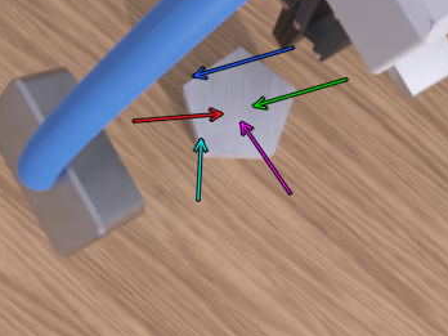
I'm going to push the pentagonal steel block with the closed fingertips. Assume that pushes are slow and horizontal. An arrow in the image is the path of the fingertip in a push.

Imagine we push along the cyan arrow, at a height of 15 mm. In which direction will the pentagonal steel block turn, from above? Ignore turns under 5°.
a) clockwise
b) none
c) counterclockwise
a
